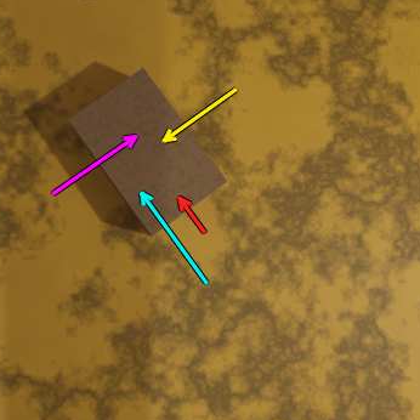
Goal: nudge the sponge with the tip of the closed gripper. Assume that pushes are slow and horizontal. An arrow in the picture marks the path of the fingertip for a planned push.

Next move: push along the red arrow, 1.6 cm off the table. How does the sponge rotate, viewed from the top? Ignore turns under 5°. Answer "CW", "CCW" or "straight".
straight
